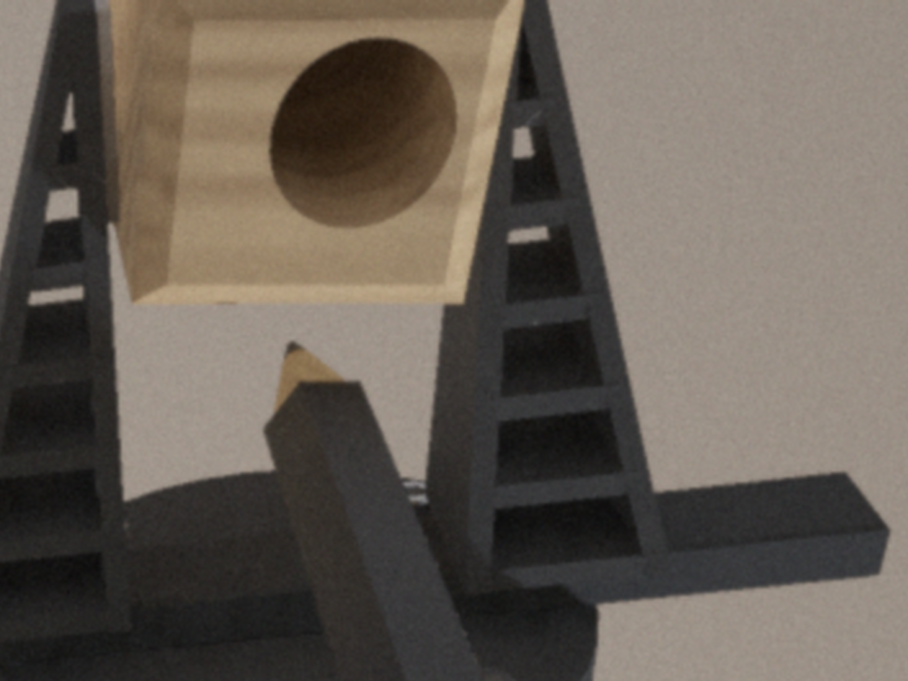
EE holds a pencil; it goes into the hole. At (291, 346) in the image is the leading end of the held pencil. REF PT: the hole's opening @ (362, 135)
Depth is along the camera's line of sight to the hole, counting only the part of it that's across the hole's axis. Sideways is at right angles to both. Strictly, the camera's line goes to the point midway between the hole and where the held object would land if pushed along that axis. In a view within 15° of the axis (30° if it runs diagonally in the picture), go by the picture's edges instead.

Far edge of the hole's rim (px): (398, 214)
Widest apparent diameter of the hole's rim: 205 px
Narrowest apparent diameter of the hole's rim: 173 px
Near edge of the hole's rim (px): (324, 52)
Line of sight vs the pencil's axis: 27 deg
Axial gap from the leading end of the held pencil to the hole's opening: 10.1 mm
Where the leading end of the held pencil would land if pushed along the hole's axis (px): (273, 299)
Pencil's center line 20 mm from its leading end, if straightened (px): (334, 455)
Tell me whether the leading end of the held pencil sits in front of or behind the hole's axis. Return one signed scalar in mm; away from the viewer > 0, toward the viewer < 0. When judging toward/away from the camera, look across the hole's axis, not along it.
8.2
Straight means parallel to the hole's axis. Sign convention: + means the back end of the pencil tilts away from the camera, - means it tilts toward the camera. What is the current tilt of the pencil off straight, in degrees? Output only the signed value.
+3
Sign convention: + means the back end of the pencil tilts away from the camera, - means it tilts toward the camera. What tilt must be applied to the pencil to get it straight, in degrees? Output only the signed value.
-3
